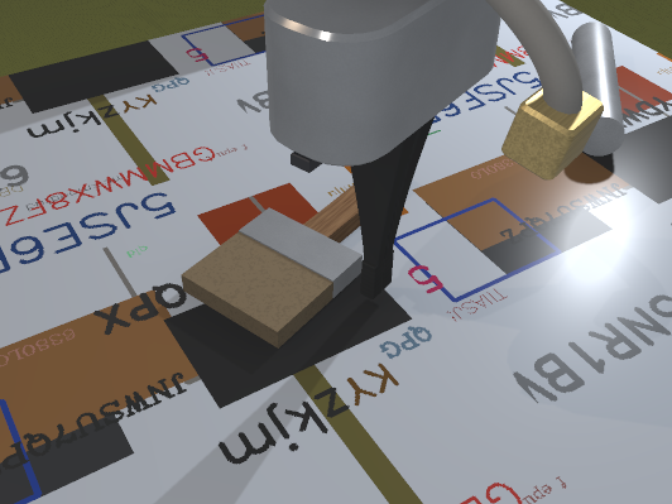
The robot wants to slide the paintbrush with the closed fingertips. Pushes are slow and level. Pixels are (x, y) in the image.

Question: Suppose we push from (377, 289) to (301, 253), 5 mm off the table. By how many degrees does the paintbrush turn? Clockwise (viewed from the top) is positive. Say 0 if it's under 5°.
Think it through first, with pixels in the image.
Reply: In the image, it goes mostly left.
The center of mass is at (301, 250).
The push's line passes through the center of mass.
Pushing left, through the center of mass, slides it with almost no turn.
Answer: 0
